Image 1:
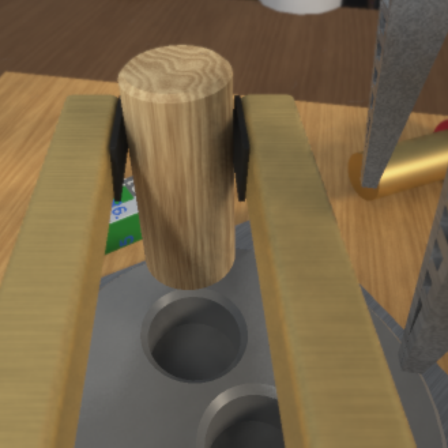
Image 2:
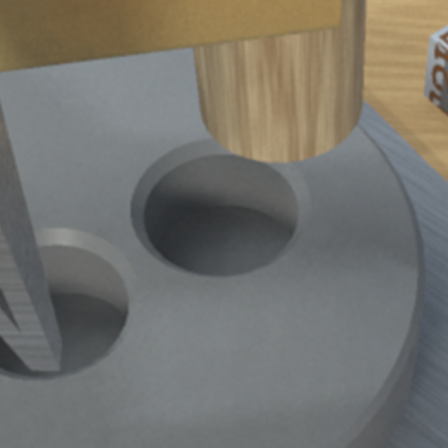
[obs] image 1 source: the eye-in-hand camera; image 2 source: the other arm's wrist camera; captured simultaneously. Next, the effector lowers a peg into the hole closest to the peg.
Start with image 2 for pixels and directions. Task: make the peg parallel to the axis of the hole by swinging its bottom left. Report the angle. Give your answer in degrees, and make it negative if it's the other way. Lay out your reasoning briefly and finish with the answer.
Bottom at x=281, y=110
10 mm back along its center line: x=279, y=58
If it were straight, that would be at x=280, y=60
The difference has a component of 0.4 px left
At about 6.63 px/mm, that's 0.4 / 6.63 = 0.1 mm
Its top leans asin(0.1 / 10) = 1° that way, so its bottom points right
Final answer: 1

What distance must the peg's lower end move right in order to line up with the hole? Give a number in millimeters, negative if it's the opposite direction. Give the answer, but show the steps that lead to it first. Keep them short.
Bottom at x=281, y=110, hole at x=220, y=205
Gap along the axis ≈ 19.0 mm
Pushed straight in, it lands at x=283, y=193
Its miss has a component of 64.2 px right
Scale that way ≈ 5.81 px/mm
Offset = 64.2 / 5.81 = 11.0 mm
Final answer: -11.0

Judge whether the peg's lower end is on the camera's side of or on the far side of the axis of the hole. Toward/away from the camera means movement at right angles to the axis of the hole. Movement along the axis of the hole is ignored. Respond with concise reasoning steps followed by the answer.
Image 2: bottom at x=281, y=110, hole at x=220, y=205
Image 1: bottom at x=190, y=256, hole at x=194, y=331
Let g be the gap along the axis, d the offset away from image 2's camera, and s the offset to the right in image 2
s ≈ 11.0 mm
In image 2 it looks 13.6 mm out along the axis: 0.66 g + 0.75 d - 0.03 s = 13.6
In image 1 it looks -0.8 mm across the axis (right is positive): -1.0 d + 0.09 s = -0.8
Solving: g = 19.1 mm, d = 1.8 mm
Final answer: Far side

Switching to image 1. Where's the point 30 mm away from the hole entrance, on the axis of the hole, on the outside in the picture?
x=192, y=260

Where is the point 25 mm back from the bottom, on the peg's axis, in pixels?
x=184, y=190

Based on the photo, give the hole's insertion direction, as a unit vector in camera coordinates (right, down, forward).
[0.02, 0.83, 0.55]

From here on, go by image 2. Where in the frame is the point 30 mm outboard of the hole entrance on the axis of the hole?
x=206, y=67

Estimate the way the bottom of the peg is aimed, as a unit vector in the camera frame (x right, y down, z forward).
[0.03, 0.48, 0.87]

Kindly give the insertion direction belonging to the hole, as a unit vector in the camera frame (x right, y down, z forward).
[0.02, 0.45, 0.89]

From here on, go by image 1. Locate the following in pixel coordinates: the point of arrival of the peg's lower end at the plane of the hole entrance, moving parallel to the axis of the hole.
x=191, y=299
